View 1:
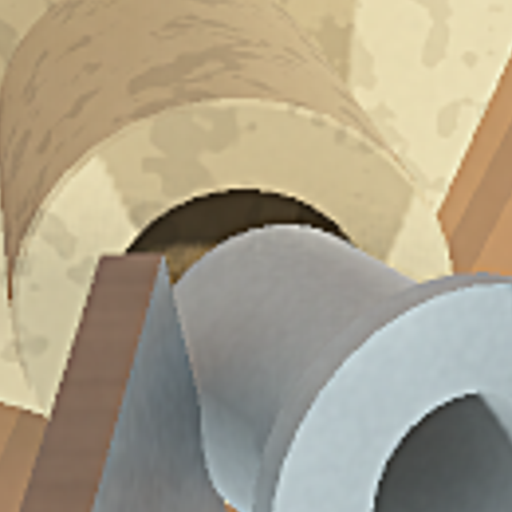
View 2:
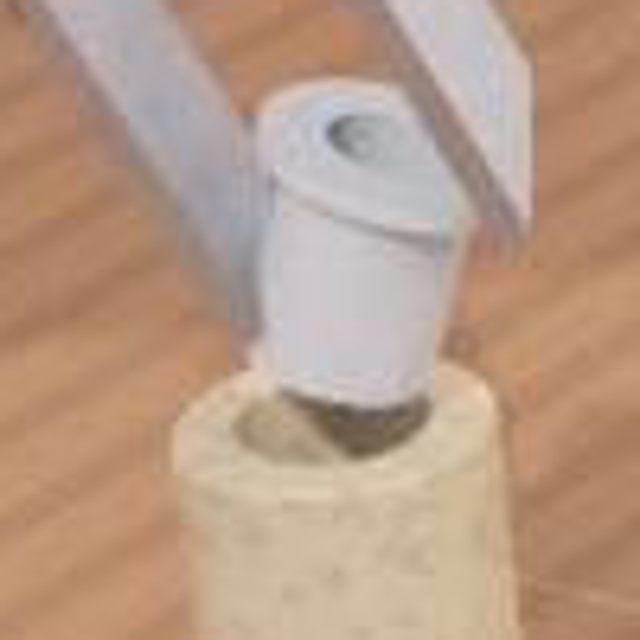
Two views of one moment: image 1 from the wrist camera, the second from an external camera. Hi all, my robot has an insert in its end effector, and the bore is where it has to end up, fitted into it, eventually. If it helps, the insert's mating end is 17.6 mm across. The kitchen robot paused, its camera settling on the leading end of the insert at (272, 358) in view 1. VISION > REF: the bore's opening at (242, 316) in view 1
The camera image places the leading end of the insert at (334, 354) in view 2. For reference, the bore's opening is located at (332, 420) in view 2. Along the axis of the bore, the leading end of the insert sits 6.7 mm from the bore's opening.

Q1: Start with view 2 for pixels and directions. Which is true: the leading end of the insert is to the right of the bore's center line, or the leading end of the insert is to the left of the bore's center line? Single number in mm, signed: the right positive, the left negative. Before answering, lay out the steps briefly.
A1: Leading end at (334, 354), bore at (332, 420)
Gap along the axis ≈ 6.7 mm
Pushed straight in, it lands at (341, 421)
Its miss has a component of 8.8 px to the right
Scale that way ≈ 11.16 px/mm
Offset = 8.8 / 11.16 = 0.8 mm
Answer: +0.8

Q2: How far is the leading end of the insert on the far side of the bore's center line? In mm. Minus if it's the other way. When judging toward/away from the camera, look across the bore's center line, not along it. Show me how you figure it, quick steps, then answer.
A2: View 2: leading end at (334, 354), bore at (332, 420)
View 1: leading end at (272, 358), bore at (242, 316)
Let g be the gap along the axis, d the offset away from view 2's camera, and s the offset to the right in view 2
s ≈ 0.8 mm
In view 2 it looks 5.8 mm out along the axis: 0.9 g + 0.44 d = 5.8
In view 1 it looks 3.1 mm out along the axis: 0.41 g - 0.91 d + 0.02 s = 3.1
Solving: g = 6.6 mm, d = -0.4 mm
Answer: -0.4

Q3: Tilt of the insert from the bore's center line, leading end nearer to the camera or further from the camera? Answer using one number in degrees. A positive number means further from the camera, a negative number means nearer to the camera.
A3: +4

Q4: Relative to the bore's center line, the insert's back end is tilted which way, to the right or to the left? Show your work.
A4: Leading end at (334, 354)
20 mm back along its center line: (386, 159)
If it were straight, that would be at (310, 150)
The difference has a component of 74.8 px to the right
At about 11.37 px/mm, that's 74.8 / 11.37 = 6.6 mm
Its back end leans asin(6.6 / 20) = 19° that way, so its leading end points to the left
Answer: Right
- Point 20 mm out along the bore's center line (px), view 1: (295, 454)
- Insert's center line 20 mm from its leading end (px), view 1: (447, 480)
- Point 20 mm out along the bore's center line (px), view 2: (309, 218)
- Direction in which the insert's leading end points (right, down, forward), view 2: [-0.22, 0.87, 0.43]
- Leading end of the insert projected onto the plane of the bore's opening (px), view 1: (255, 317)

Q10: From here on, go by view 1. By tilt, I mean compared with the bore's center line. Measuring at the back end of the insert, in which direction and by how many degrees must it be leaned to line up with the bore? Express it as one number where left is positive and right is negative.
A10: +19°

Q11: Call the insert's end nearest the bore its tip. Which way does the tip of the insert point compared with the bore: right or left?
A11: Left
